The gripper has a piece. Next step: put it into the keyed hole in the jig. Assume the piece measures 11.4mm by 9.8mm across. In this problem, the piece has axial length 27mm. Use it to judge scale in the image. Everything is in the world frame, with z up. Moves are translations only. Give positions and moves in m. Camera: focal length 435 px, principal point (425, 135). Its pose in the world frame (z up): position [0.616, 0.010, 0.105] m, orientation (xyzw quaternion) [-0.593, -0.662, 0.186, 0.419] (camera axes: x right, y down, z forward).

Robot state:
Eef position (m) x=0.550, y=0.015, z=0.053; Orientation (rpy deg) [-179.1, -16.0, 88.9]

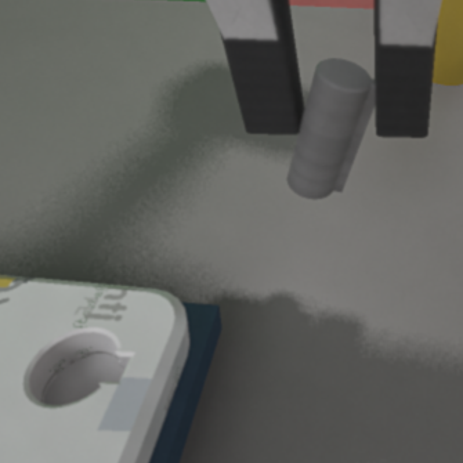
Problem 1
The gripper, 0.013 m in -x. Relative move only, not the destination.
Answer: x=-0.013, y=0.000, z=0.000

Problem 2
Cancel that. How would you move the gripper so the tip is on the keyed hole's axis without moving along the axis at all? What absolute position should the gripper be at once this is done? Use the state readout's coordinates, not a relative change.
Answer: x=0.581, y=-0.015, z=0.051
